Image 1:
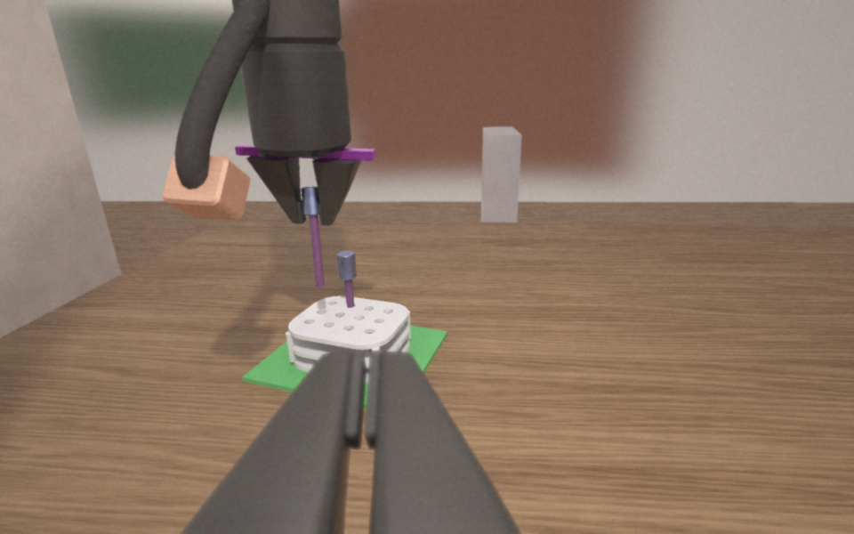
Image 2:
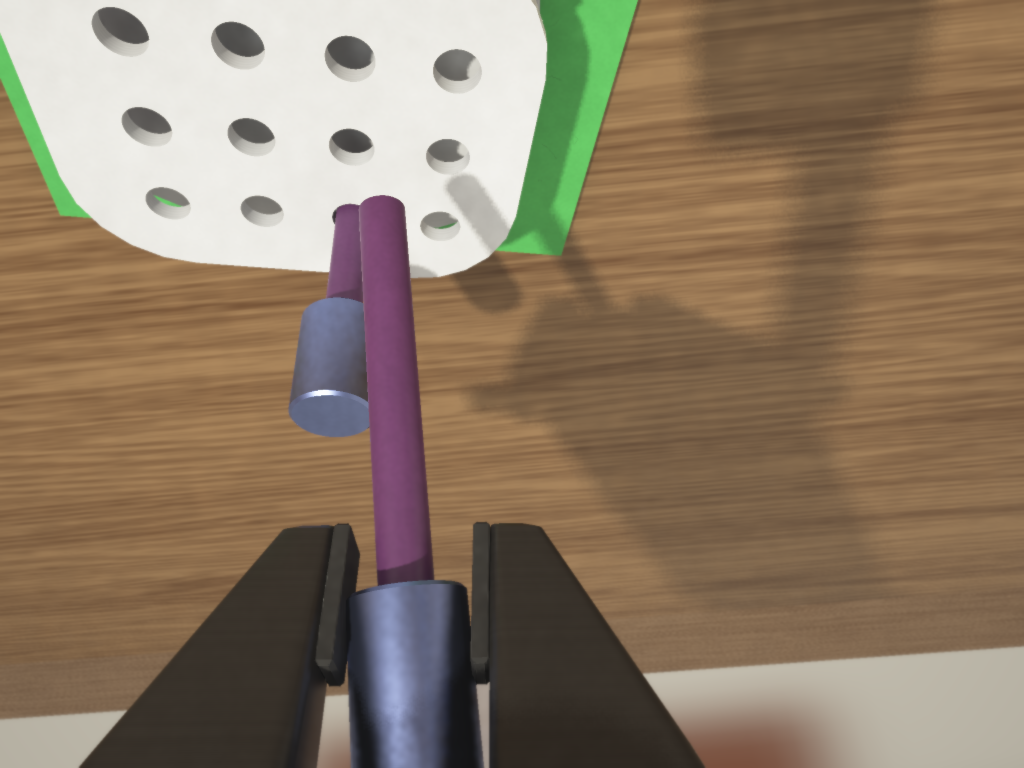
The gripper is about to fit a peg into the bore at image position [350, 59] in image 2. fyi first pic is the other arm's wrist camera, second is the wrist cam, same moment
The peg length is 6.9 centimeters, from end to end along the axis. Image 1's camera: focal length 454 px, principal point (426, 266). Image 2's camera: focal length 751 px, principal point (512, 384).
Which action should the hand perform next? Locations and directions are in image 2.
Swing the peg's rear end 7° to the left and 10° toward the viewer, pivoting on its tip. Move the peg 6.5 mm to the left and 3.3 mm toward the viewer. Then slide it straight in.
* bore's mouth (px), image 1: (328, 324)
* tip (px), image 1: (320, 286)
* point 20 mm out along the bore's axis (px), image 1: (326, 299)
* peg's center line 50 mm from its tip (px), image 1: (313, 215)
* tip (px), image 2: (382, 209)
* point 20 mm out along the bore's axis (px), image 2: (339, 144)
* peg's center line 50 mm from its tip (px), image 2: (406, 586)
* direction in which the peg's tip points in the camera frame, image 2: [-0.12, -0.91, 0.39]
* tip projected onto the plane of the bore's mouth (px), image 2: (391, 86)
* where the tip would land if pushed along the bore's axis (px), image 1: (324, 321)
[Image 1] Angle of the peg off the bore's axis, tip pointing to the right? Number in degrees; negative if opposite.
-1
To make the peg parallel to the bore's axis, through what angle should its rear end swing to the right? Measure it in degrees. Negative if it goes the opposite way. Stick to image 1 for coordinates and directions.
-1
